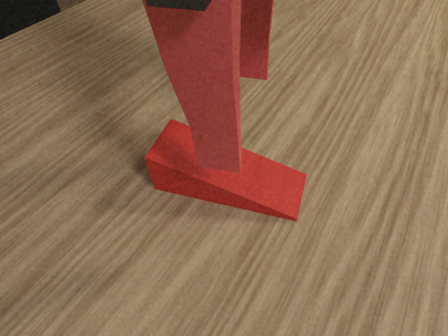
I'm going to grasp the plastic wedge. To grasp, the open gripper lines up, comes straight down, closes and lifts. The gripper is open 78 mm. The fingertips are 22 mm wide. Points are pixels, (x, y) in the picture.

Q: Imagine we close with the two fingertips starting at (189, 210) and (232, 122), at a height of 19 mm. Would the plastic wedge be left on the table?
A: No.
